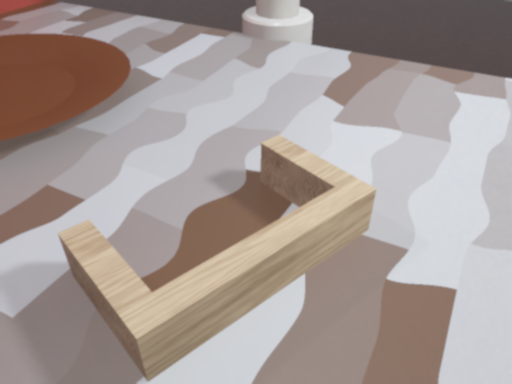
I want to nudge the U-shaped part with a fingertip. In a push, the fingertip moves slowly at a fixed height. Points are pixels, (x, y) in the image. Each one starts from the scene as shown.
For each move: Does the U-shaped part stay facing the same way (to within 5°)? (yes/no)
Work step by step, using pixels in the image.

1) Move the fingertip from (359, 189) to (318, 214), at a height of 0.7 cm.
Center of mass: (243, 244)
Looking along the push, its line passes 0.2 cm left of the center of mass.
That leaves almost no lever to turn it.
Answer: yes

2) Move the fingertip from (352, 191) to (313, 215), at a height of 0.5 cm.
Center of mass: (243, 244)
Looking along the push, its line passes 0.1 cm right of the center of mass.
That leaves almost no lever to turn it.
Answer: yes

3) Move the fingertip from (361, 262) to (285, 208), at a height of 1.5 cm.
Center of mass: (243, 244)
Looking along the push, its line passes 3.7 cm right of the center of mass.
Pushing on the right turns it counterclockwise.
Answer: no
